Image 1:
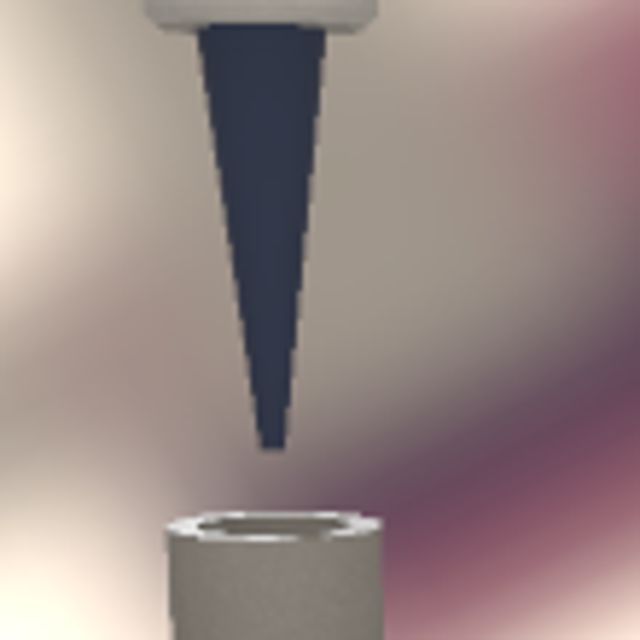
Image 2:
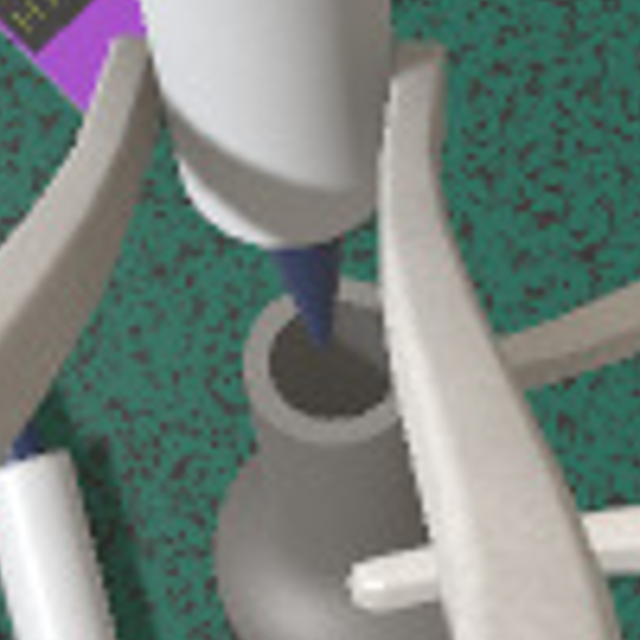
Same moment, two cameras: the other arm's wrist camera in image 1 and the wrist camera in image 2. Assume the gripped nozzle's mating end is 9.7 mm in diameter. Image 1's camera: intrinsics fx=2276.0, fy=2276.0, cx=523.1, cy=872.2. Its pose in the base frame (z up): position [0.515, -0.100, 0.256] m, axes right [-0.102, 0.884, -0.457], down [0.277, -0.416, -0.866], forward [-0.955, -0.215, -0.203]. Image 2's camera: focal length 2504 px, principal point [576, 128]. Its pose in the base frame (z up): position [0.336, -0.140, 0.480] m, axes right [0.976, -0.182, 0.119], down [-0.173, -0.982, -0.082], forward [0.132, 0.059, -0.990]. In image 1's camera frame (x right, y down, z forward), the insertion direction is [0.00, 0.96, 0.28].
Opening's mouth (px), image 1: [274, 525]
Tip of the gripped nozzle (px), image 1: [272, 450]
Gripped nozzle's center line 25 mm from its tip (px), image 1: [263, 110]
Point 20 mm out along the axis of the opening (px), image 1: [266, 258]
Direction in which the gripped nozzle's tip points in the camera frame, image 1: [0.00, 0.96, 0.27]
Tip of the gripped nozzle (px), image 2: [321, 335]
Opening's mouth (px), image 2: [335, 360]
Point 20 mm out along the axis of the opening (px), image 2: [321, 253]
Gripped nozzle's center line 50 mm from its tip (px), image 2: [269, 17]
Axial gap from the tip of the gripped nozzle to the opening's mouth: 5.6 mm
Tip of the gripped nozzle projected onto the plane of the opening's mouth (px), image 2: [325, 363]
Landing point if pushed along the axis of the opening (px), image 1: [274, 523]
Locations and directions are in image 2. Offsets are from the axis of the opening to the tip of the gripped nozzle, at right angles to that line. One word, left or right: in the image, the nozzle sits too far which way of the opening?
left
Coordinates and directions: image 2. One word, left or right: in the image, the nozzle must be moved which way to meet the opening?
right
